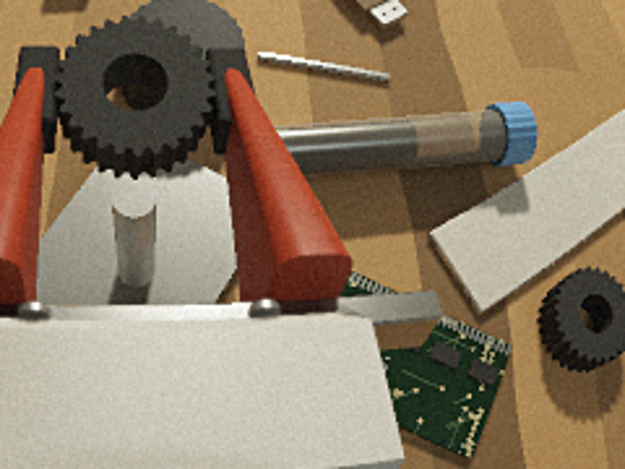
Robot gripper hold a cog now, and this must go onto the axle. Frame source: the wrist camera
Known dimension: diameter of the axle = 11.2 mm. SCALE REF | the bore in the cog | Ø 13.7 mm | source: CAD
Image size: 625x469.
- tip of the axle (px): (134, 196)
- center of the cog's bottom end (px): (133, 110)
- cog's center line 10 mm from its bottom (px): (135, 88)
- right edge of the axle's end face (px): (156, 195)
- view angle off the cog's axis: 28°
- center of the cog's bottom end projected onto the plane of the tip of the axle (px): (134, 164)
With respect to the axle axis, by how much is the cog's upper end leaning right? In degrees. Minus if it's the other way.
3
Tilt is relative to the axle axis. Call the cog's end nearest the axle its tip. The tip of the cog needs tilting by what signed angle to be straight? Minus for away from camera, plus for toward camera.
+6°
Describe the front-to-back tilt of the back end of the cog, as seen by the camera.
Leaning toward the camera
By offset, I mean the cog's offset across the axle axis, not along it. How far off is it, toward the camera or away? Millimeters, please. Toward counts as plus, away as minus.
-9.0 mm
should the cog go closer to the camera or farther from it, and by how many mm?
closer to the camera, 9.0 mm
